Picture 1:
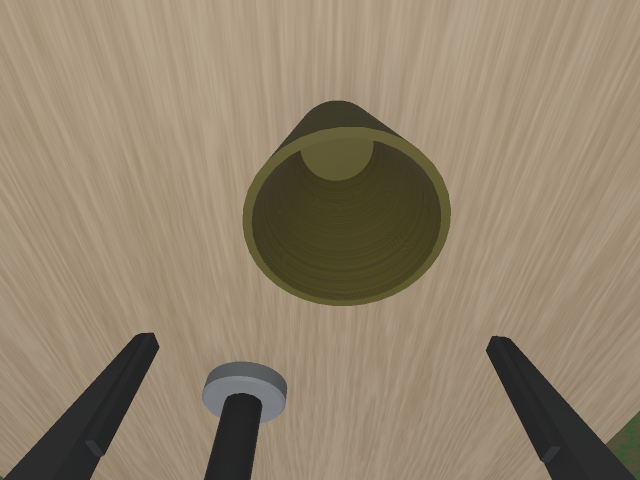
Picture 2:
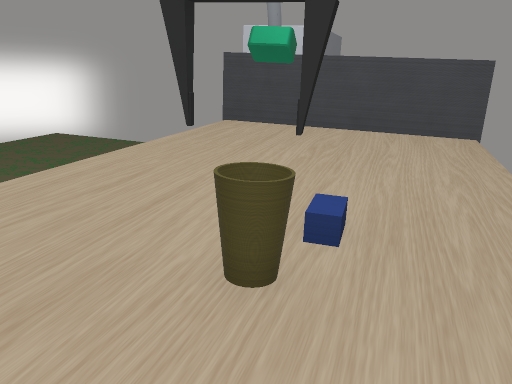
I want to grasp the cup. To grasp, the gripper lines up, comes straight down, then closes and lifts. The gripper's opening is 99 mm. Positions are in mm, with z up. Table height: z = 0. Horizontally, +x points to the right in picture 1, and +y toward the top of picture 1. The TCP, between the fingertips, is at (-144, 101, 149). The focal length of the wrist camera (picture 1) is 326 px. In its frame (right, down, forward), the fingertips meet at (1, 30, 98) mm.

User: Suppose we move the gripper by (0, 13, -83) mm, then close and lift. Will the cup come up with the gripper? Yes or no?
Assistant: Yes
